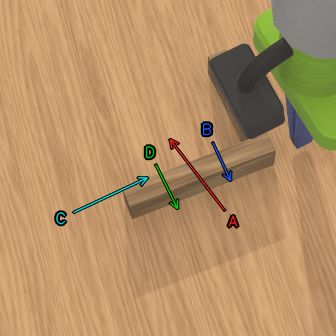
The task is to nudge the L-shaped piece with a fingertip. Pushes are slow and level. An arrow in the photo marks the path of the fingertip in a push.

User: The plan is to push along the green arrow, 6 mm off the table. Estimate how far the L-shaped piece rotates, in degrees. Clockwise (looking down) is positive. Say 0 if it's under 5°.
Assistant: -23
